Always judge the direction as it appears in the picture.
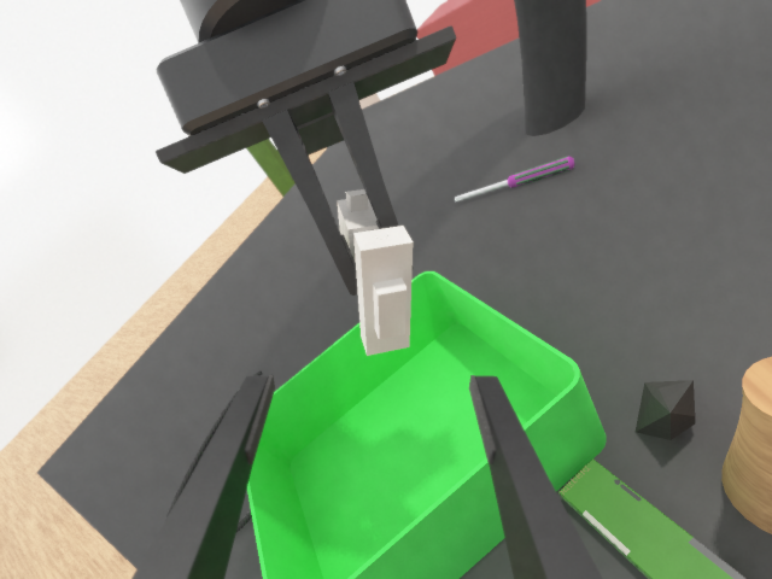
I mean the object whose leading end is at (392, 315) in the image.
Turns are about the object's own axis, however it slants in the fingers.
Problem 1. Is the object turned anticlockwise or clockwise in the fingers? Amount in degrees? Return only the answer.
Clockwise, 16°
